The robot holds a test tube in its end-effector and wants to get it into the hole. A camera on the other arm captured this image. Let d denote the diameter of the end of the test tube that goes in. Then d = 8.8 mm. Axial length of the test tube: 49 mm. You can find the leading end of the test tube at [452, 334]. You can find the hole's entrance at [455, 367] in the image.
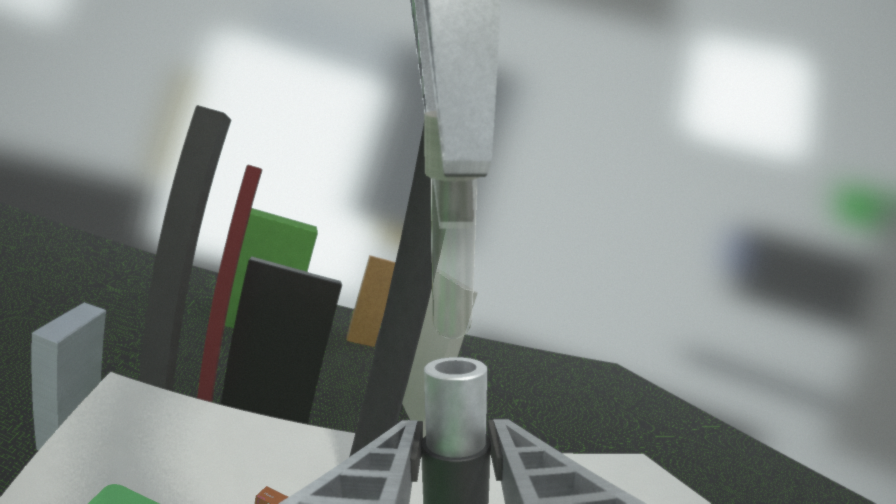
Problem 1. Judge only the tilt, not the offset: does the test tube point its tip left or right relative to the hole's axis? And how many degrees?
left, 1 deg
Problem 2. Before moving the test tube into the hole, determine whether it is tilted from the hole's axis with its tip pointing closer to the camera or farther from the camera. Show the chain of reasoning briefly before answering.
If it were straight, the test tube would be seen about 74° from end-on
It's seen about 53° from end-on
Its tail end leans 74 - 53 = 21° closer to the camera, so its tip points farther from the camera
Answer: farther
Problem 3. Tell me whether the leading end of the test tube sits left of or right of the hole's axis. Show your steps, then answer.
Tip at [452, 334], hole at [455, 367]
Gap along the axis ≈ 12.1 mm
Pushed straight in, it lands at [452, 383]
Its miss has a component of 3.3 px left
Scale that way ≈ 4.05 px/mm
Offset = 3.3 / 4.05 = 0.8 mm
Answer: left
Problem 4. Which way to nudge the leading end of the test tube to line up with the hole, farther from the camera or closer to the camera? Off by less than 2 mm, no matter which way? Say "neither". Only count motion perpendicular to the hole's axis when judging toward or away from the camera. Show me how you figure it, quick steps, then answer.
Tip at [452, 334], hole at [455, 367]
Gap along the axis ≈ 12.1 mm
Pushed straight in, it lands at [452, 383]
Its miss has a component of 16.6 px closer to the camera
Scale that way ≈ 1.45 px/mm
Offset = 16.6 / 1.45 = 11.4 mm
Answer: farther
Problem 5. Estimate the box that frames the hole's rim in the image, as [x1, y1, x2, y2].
[434, 360, 476, 374]
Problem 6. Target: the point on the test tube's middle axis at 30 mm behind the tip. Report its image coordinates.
[453, 211]
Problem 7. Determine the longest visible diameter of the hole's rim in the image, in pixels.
42 px
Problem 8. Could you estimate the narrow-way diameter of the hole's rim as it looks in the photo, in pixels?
14 px
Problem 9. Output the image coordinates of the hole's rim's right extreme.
[476, 366]
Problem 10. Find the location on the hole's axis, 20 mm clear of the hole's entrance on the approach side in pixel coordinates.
[455, 291]
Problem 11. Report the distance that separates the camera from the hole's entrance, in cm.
11.6 cm
